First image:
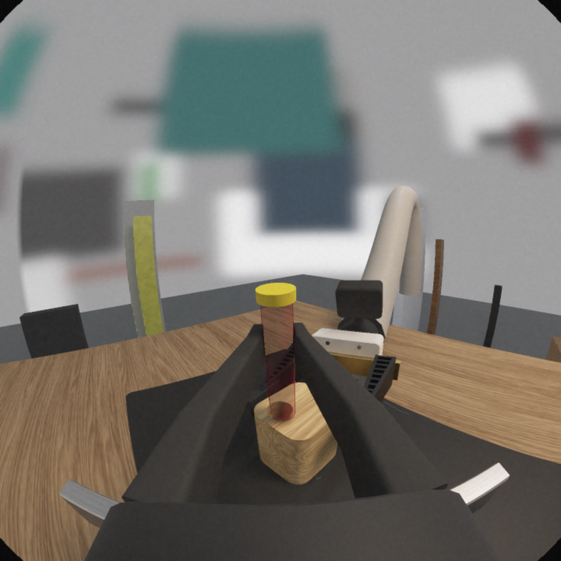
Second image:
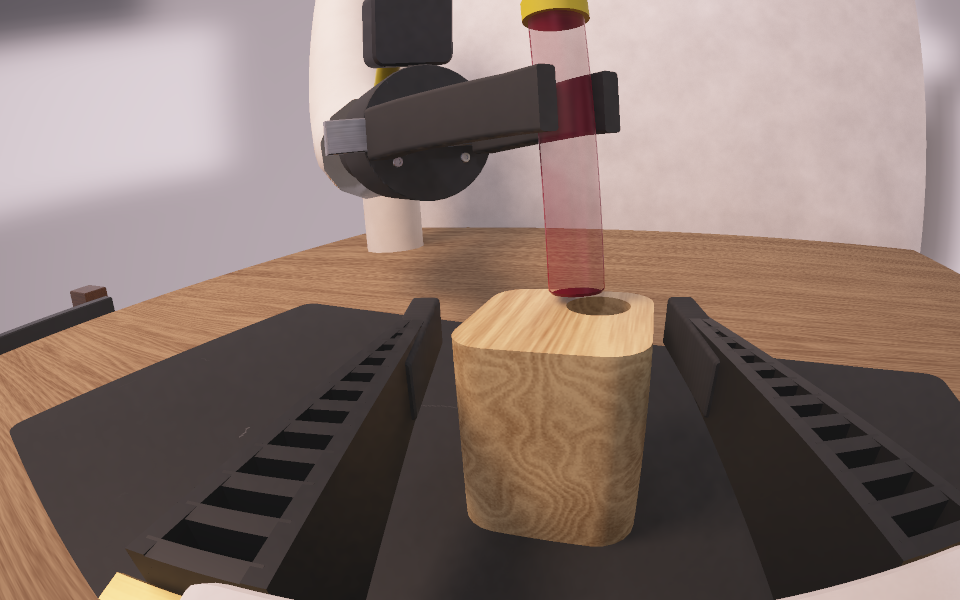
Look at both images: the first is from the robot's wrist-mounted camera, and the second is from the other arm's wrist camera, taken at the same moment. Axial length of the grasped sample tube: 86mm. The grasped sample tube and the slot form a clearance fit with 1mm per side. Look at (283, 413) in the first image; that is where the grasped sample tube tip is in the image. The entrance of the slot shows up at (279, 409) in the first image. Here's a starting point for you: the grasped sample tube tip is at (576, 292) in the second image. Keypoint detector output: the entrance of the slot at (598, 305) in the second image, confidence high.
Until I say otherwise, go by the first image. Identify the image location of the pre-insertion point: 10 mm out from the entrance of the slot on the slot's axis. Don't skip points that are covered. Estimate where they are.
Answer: (279, 398)

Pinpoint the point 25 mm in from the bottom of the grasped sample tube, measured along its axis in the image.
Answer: (281, 385)

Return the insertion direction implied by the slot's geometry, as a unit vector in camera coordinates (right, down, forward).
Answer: [0.03, 0.98, 0.18]

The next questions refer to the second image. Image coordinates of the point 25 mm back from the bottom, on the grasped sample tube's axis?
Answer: (572, 205)

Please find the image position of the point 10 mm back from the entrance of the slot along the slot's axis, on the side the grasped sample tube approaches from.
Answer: (598, 270)

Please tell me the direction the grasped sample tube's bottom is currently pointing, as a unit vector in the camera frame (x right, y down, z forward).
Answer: [0.08, 0.98, 0.20]

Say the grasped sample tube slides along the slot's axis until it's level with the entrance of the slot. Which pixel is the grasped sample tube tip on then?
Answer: (576, 301)

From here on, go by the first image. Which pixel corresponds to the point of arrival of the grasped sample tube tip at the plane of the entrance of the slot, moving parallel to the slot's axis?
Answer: (283, 416)

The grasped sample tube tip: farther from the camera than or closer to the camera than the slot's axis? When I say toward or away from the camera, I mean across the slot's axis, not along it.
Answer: closer

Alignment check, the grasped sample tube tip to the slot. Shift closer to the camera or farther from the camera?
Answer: farther

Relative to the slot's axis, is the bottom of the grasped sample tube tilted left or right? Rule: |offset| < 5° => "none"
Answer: none

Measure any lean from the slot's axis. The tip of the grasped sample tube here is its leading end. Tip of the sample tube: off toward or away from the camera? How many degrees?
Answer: Away, 5°

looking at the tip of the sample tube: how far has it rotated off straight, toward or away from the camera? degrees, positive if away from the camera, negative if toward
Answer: +5°

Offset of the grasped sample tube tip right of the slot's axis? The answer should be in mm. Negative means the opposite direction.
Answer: +2.3

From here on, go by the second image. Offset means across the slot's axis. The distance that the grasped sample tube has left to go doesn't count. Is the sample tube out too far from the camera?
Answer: Yes
